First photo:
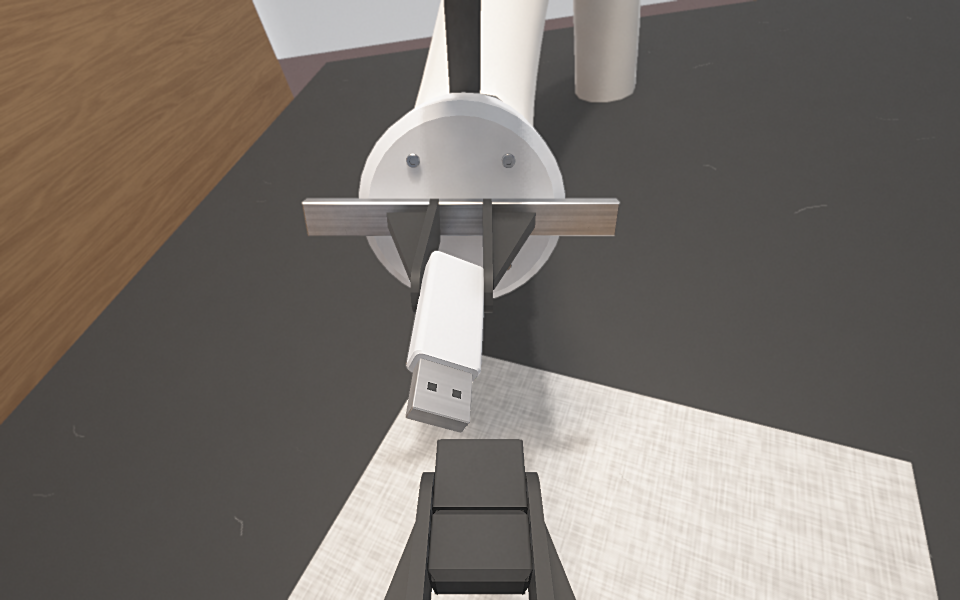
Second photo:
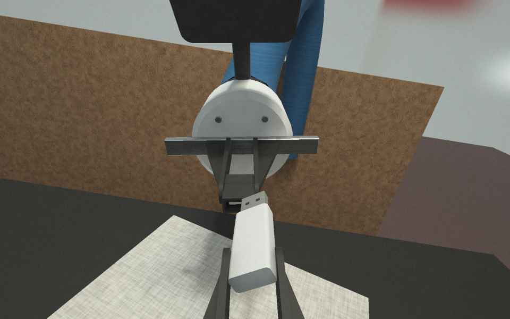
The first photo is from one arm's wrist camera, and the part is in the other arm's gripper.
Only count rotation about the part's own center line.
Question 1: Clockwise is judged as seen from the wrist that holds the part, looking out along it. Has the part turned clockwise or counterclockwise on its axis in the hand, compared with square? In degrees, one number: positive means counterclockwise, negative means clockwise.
25
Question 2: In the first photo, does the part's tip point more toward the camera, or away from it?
toward
